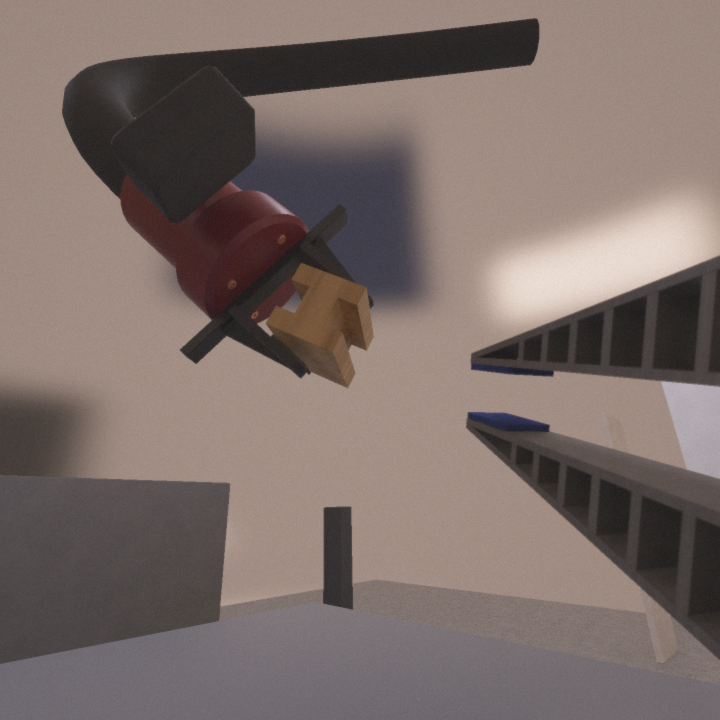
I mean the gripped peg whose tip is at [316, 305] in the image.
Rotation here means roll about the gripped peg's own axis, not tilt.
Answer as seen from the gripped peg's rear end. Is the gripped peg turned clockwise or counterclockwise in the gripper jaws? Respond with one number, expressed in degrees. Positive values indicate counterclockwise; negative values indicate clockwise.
-18

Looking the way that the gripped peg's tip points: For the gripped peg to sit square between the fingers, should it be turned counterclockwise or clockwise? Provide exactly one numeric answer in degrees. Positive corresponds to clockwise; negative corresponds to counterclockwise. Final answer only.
-18

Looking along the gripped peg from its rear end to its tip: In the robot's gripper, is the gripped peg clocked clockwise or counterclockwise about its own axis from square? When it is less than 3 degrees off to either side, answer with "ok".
Clockwise

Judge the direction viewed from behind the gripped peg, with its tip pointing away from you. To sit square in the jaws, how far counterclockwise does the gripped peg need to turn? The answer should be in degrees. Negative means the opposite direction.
18
